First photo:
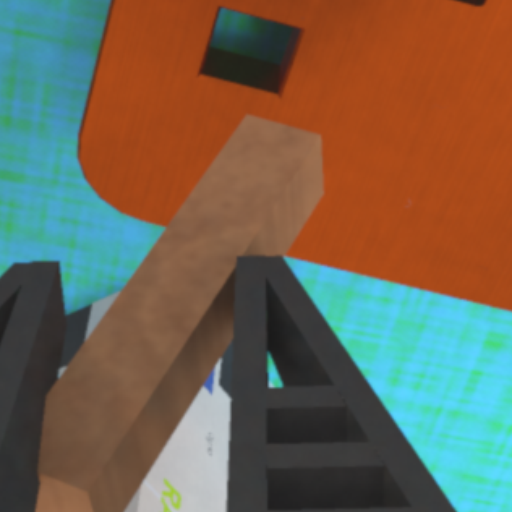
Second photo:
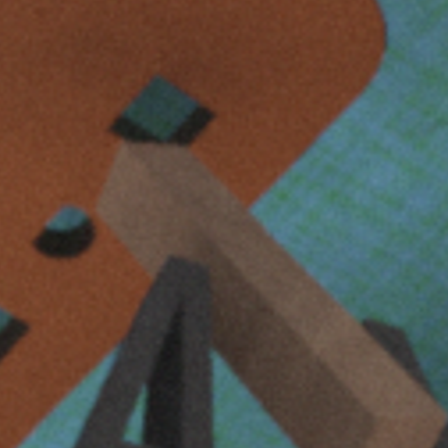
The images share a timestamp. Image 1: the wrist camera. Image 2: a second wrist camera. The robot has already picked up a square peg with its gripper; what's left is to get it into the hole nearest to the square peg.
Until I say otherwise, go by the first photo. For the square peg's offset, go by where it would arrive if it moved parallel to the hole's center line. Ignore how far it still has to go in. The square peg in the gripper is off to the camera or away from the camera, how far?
Away from the camera, 1 mm.

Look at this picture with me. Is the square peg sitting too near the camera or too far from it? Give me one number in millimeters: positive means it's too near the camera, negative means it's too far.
-1 mm

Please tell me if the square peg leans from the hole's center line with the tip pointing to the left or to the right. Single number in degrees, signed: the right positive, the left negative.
22.5

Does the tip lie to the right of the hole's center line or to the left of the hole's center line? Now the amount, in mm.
right, 4 mm

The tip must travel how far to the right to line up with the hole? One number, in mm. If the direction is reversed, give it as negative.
-4

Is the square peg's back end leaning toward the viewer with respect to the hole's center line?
no

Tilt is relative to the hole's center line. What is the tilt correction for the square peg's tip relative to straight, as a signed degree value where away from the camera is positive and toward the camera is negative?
+10.0°

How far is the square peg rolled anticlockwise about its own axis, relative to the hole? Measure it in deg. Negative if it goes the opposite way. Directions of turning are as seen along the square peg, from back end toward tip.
17.5

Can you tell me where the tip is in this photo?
(285, 154)

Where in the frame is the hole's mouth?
(250, 53)

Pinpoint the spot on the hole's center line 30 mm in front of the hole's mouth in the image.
(229, 258)

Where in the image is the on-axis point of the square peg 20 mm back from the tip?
(179, 313)

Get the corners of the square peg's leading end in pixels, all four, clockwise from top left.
(246, 114), (321, 135), (323, 193), (252, 172)

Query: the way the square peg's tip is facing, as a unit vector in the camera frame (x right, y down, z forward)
[0.44, -0.67, 0.60]

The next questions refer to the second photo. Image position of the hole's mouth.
(162, 124)

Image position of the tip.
(141, 178)

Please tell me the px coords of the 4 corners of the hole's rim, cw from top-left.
(157, 76), (218, 117), (168, 170), (107, 131)

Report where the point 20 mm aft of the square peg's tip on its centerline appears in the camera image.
(255, 304)

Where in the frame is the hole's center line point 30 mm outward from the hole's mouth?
(189, 313)

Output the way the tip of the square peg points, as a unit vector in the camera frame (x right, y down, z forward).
[-0.52, -0.49, 0.70]

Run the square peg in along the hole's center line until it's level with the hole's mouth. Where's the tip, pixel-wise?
(132, 99)

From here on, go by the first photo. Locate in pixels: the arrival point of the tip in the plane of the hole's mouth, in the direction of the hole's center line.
(291, 68)
